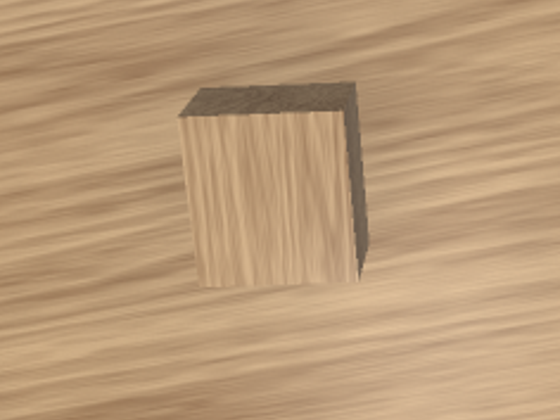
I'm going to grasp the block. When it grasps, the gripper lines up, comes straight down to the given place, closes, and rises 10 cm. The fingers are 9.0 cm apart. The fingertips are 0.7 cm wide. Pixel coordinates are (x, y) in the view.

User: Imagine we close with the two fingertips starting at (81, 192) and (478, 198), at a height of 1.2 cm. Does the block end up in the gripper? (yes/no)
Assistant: yes
